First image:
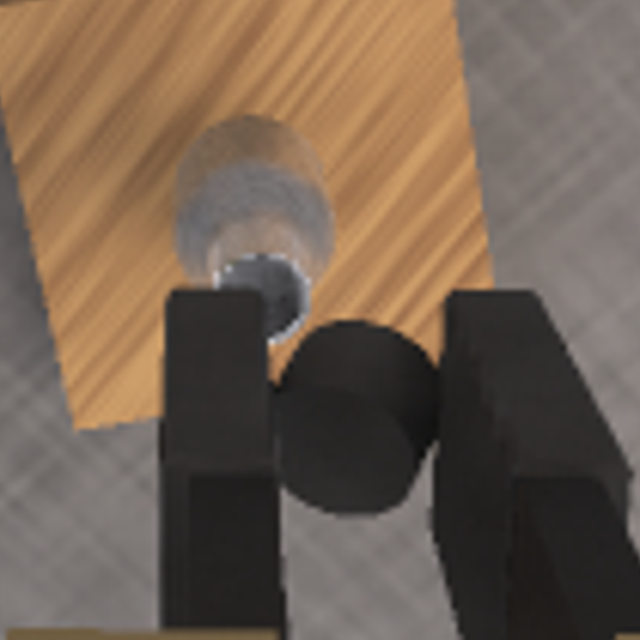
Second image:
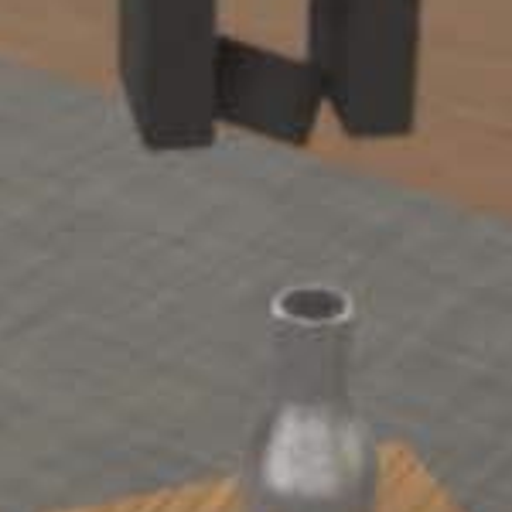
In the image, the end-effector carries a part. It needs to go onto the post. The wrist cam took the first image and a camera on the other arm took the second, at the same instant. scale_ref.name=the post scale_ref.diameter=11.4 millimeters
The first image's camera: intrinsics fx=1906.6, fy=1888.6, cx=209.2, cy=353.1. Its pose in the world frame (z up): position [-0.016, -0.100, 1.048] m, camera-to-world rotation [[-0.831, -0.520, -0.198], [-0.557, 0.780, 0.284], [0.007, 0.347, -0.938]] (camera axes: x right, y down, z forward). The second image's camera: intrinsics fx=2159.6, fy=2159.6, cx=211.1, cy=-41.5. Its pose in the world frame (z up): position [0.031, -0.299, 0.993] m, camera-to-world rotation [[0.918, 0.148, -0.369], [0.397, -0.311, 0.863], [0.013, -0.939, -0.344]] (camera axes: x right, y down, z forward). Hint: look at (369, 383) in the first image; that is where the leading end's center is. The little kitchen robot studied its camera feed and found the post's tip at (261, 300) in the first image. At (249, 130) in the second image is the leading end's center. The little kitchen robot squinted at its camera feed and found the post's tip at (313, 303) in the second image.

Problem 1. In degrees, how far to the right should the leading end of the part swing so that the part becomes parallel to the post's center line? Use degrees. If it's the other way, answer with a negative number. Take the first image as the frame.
-24.5
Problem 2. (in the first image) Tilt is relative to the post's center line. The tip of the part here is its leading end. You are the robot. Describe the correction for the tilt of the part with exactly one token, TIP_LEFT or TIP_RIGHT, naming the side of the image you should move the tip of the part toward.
TIP_LEFT
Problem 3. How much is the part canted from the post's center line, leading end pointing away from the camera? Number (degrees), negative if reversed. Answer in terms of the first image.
-14.8
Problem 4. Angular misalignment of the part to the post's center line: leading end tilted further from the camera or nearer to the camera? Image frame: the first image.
nearer
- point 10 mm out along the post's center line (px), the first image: (264, 329)
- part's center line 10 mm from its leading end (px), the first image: (337, 445)
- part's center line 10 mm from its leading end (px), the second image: (272, 59)
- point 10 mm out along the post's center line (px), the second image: (315, 240)
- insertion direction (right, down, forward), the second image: [-0.01, 0.94, 0.34]
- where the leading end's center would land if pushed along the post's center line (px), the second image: (245, 311)
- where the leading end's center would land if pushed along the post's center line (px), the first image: (348, 296)
